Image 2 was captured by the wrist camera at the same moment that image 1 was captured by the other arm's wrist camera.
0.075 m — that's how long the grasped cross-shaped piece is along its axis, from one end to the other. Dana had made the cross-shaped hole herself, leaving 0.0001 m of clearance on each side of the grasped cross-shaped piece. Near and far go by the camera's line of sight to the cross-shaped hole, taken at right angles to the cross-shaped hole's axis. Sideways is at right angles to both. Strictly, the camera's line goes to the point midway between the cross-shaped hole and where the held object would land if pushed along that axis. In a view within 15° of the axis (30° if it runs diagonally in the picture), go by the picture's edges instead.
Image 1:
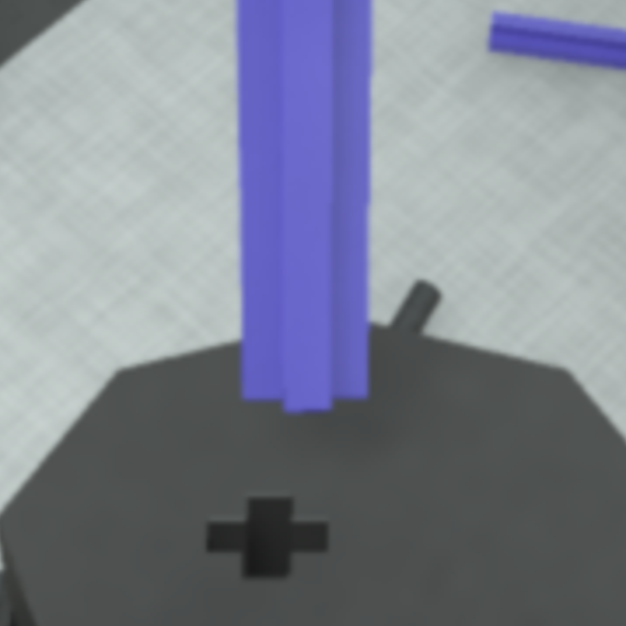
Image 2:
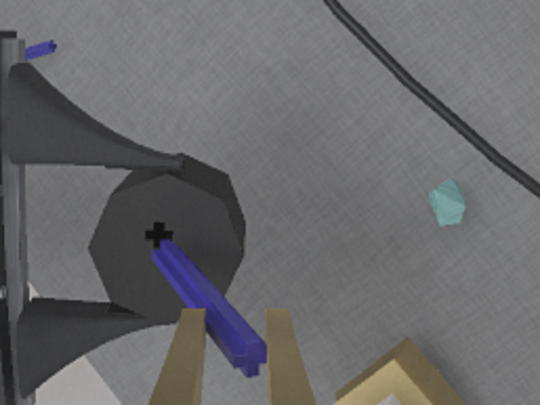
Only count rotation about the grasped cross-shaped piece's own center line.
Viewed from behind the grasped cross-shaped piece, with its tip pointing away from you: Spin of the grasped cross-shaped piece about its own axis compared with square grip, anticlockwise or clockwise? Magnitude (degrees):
1° anticlockwise
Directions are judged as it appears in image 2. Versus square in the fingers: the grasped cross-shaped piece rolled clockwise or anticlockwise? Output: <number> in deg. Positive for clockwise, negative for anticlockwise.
-1
